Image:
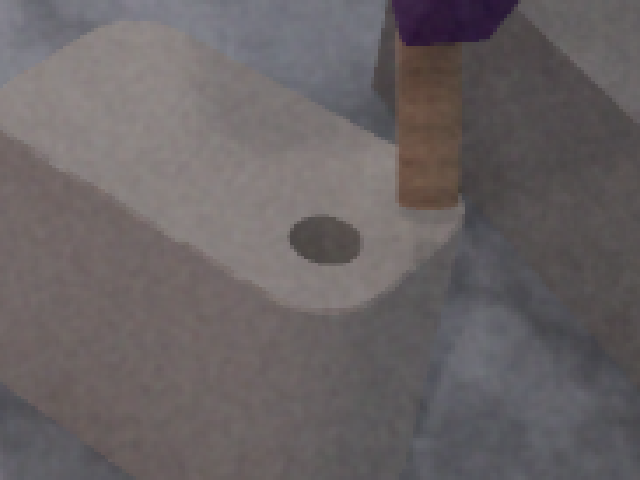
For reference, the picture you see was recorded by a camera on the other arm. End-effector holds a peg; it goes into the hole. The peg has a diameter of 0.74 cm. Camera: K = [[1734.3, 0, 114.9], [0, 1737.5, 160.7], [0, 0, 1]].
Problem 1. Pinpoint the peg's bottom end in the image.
[428, 202]
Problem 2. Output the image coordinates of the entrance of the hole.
[325, 240]
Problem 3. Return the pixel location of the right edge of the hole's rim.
[362, 247]
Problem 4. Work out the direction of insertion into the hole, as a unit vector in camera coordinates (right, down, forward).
[-0.05, 0.77, 0.64]
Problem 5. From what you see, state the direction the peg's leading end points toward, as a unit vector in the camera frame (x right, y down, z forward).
[0.03, 0.97, 0.23]
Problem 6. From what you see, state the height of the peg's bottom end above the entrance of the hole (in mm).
5 mm
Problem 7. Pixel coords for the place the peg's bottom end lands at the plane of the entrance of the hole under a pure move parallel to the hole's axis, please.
[421, 231]
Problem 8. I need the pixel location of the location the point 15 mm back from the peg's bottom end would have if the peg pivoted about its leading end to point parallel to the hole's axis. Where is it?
[450, 102]
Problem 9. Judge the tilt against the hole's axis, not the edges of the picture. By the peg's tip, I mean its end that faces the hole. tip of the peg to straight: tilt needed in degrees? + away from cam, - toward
+25°
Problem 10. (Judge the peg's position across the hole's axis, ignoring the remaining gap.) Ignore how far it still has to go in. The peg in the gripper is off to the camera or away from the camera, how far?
Away from the camera, 5 mm.
